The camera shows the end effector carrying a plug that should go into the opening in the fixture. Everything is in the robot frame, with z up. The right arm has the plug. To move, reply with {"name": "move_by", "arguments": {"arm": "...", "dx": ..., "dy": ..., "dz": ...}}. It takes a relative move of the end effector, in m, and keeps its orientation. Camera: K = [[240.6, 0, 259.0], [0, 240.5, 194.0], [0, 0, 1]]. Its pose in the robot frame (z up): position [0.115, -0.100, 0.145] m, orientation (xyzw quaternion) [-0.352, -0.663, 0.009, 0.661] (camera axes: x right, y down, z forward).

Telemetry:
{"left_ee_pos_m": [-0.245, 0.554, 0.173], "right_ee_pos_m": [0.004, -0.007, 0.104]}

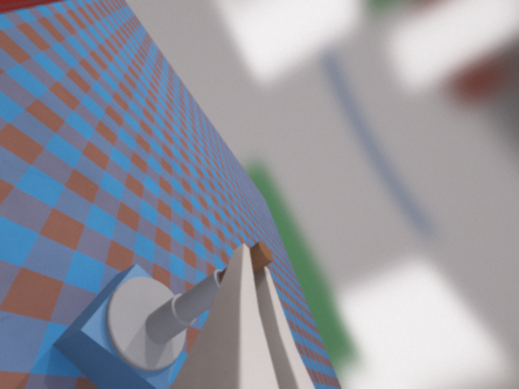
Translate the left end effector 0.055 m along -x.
{"name": "move_by", "arguments": {"arm": "left", "dx": -0.055, "dy": 0.000, "dz": 0.000}}
